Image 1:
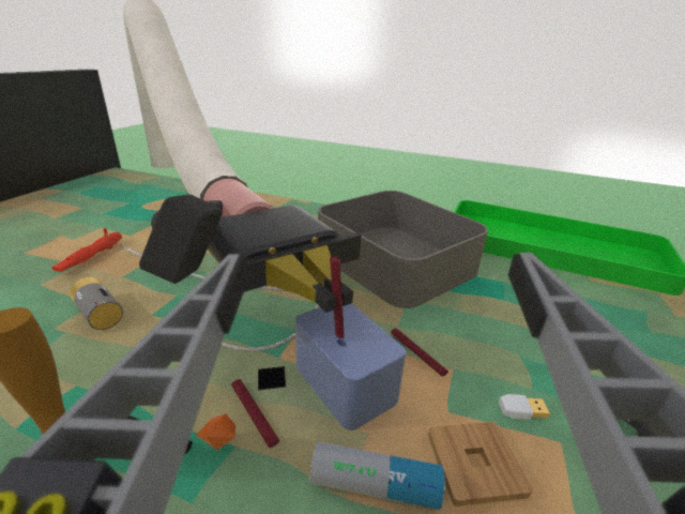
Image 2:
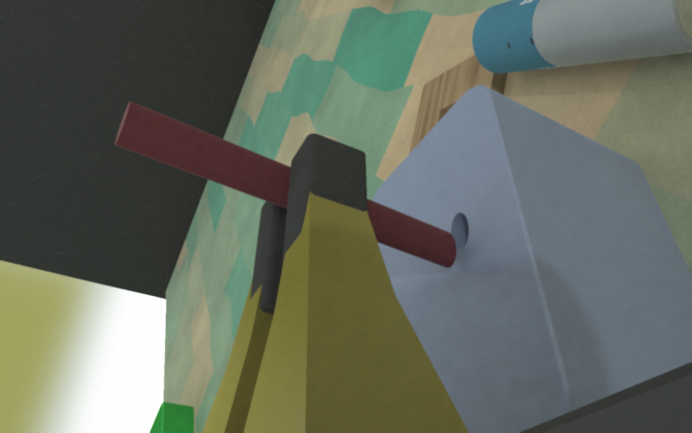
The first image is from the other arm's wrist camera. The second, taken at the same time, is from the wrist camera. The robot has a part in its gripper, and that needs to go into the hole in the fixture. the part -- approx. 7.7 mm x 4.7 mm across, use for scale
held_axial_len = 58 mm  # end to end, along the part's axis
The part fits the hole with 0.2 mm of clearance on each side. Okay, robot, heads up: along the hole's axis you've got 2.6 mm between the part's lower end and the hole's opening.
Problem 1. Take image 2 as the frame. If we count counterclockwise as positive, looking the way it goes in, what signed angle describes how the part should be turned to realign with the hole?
-4°
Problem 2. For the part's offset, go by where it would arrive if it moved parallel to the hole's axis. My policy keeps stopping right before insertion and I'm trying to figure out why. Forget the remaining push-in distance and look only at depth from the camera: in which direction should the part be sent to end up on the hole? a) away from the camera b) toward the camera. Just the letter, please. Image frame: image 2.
a
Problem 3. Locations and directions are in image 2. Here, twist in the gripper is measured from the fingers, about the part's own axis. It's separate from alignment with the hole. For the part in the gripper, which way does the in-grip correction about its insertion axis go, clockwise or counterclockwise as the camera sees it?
clockwise
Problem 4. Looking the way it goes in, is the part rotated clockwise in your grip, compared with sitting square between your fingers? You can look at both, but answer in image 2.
No
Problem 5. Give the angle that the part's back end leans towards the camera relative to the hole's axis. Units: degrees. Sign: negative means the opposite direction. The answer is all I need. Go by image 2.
+5
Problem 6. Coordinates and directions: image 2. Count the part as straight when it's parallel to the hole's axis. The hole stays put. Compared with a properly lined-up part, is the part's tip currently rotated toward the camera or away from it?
The tip is rotated 5° away from the camera.
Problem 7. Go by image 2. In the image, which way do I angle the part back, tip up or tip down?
Tip up
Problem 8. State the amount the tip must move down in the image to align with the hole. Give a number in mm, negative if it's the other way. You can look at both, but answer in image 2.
-4
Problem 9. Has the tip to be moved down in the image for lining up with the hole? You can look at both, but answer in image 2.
no
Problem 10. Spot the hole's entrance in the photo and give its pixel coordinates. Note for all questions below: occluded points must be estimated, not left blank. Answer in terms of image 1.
[341, 342]
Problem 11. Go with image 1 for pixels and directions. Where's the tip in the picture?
[339, 335]
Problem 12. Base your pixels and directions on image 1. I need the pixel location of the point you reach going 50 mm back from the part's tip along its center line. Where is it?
[335, 271]
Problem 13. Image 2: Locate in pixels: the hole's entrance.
[459, 230]
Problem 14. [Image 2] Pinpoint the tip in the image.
[446, 249]
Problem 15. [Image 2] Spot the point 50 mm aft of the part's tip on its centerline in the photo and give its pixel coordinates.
[181, 145]
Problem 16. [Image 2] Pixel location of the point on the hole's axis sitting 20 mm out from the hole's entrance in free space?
[367, 197]
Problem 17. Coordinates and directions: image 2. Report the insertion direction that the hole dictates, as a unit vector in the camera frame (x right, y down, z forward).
[0.87, 0.30, 0.38]
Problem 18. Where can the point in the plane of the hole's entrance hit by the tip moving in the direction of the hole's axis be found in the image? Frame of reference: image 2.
[458, 253]
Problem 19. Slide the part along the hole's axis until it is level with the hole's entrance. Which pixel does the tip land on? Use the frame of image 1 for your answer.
[339, 338]
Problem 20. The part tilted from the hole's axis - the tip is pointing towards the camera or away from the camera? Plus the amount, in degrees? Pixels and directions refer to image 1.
away, 2°
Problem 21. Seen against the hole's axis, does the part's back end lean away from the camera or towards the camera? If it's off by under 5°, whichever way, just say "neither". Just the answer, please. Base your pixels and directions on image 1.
neither
